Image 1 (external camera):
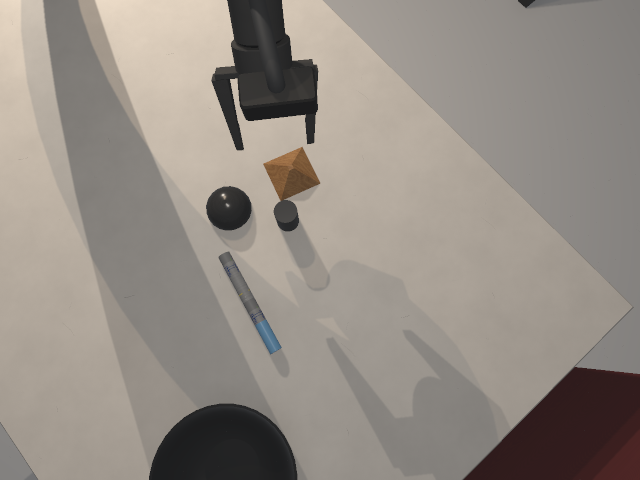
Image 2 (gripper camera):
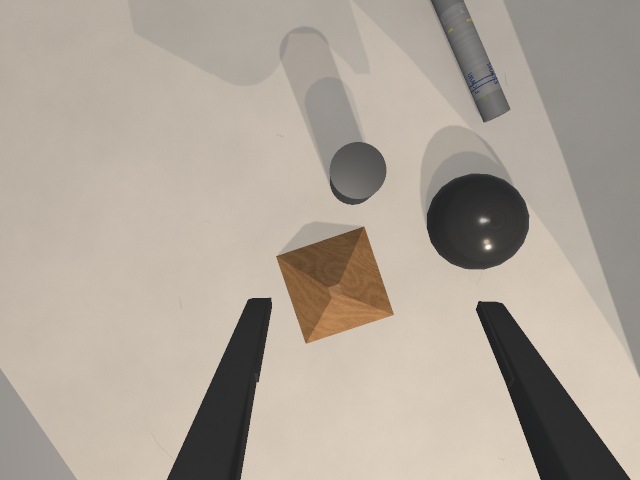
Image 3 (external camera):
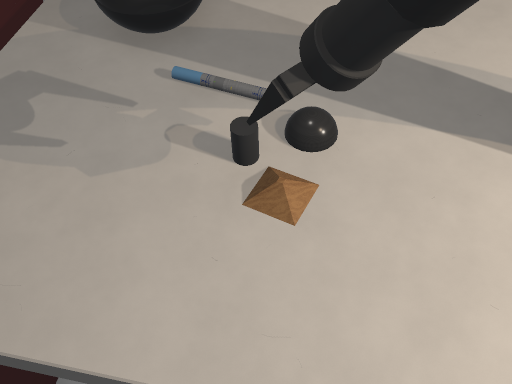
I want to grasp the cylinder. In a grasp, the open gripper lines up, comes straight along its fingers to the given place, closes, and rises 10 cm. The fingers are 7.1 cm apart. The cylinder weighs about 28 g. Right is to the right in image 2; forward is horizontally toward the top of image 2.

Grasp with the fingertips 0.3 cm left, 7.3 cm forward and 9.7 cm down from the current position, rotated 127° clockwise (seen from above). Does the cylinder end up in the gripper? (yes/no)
no
